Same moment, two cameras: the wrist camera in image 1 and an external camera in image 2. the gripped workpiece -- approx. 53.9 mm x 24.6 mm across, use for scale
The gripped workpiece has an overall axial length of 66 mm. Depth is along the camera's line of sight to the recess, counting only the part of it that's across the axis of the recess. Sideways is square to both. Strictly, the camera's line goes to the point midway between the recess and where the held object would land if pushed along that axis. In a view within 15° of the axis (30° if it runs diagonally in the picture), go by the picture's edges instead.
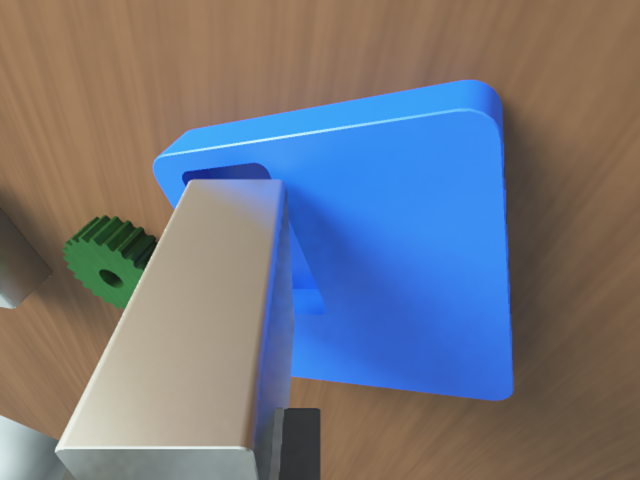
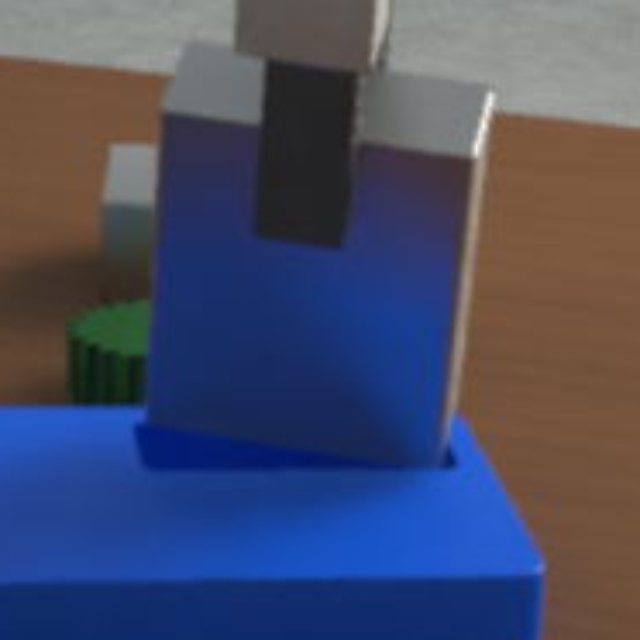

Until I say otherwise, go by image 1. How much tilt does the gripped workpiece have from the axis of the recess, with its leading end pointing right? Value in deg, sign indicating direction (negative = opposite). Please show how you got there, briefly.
Leading end at (248, 262)
50 mm back along its center line: (212, 433)
If it were straight, that would be at (142, 431)
The difference has a component of 58.8 px right
At about 5.11 px/mm, that's 58.8 / 5.11 = 11.5 mm
Its tail end leans asin(11.5 / 50) = 13° that way, so its leading end points left
Final answer: -13
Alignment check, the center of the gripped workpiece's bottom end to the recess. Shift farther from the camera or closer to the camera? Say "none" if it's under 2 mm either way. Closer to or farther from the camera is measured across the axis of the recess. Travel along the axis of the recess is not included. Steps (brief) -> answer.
Image 1: leading end at (248, 262), recess at (259, 249)
Image 2: leading end at (302, 409), recess at (293, 445)
Let g be the gap along the axis, d the offset away from image 1's camera, and s the offset to the right in image 1
s ≈ -1.0 mm
In image 1 it looks 4.7 mm out along the axis: 0.77 g + 0.64 d = 4.7
In image 2 it looks 1.3 mm across the axis (right is positive): -0.8 d - 0.6 s = 1.3
Solving: g = 6.8 mm, d = -0.9 mm
Final answer: none
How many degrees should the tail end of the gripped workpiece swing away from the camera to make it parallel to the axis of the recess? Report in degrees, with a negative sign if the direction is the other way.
13
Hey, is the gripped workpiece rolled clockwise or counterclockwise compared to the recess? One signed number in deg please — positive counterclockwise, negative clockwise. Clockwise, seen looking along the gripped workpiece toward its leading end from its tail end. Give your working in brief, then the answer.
Across its leading end, its midline runs from (205, 262) to (291, 262)
Matched to the recess, that would run from (209, 271) to (288, 252)
So it's rolled about 17° clockwise
Final answer: -17
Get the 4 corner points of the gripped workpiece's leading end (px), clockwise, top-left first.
(186, 179), (286, 179), (294, 325), (219, 325)
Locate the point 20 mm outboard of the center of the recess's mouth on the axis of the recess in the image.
(229, 299)
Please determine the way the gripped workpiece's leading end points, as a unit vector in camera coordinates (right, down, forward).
[0.00, -0.61, 0.79]
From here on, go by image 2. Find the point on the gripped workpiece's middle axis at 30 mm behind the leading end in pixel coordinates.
(313, 272)
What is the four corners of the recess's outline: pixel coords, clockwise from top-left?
(129, 421), (435, 420), (462, 469), (143, 471)
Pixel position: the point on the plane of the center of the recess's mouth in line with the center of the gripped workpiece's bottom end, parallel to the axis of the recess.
(300, 445)
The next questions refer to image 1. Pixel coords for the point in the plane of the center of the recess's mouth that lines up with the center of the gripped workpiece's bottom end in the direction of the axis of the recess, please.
(258, 246)
